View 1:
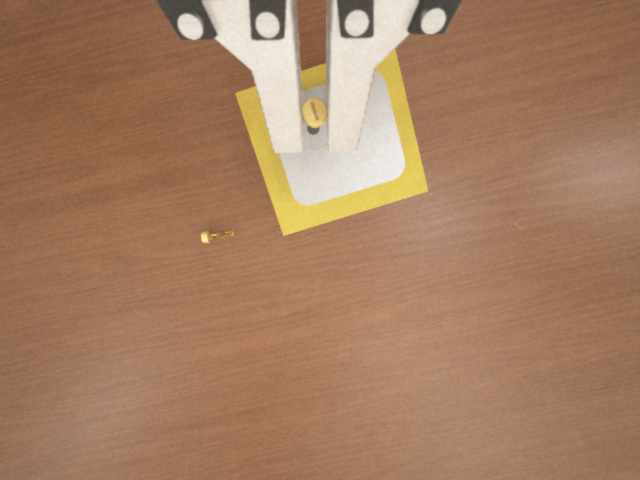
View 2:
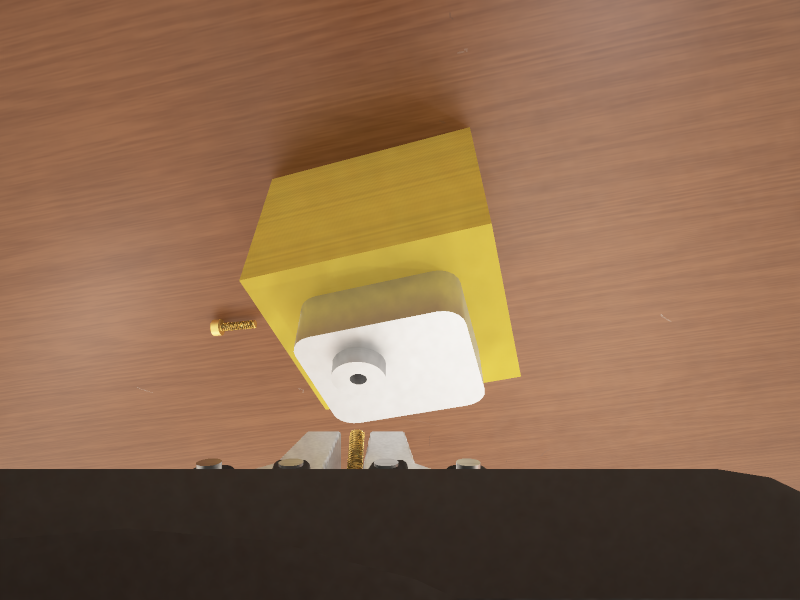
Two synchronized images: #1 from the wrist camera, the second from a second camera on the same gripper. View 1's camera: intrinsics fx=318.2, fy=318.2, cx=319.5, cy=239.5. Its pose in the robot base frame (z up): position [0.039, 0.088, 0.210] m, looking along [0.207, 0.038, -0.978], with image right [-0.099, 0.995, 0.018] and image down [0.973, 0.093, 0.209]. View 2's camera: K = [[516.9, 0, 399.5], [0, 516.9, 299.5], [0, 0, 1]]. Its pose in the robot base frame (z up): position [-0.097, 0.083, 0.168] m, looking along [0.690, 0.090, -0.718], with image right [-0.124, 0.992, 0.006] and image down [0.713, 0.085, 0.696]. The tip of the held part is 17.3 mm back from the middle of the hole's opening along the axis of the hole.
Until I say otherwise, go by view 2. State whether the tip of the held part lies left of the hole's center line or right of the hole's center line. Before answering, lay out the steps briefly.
Tip at (357, 433), hole at (358, 379)
Gap along the axis ≈ 17.3 mm
Pushed straight in, it lands at (360, 379)
Its miss has a component of 2.2 px right
Scale that way ≈ 3.51 px/mm
Offset = 2.2 / 3.51 = 0.6 mm
Final answer: right
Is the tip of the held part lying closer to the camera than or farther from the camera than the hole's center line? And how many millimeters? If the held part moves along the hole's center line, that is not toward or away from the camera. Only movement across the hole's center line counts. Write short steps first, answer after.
Tip at (357, 433), hole at (358, 379)
Gap along the axis ≈ 17.3 mm
Pushed straight in, it lands at (360, 379)
Its miss has a component of 0.5 px farther from the camera
Scale that way ≈ 2.14 px/mm
Offset = 0.5 / 2.14 = 0.2 mm
Final answer: farther, 0.2 mm
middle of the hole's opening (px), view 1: (313, 128)
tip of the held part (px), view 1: (314, 122)
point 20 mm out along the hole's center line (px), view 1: (313, 120)
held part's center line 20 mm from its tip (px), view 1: (314, 111)
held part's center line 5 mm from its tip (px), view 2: (356, 450)
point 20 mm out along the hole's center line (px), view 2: (354, 441)
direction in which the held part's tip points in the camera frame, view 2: [0.00, -0.69, 0.72]
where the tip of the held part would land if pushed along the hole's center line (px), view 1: (314, 128)
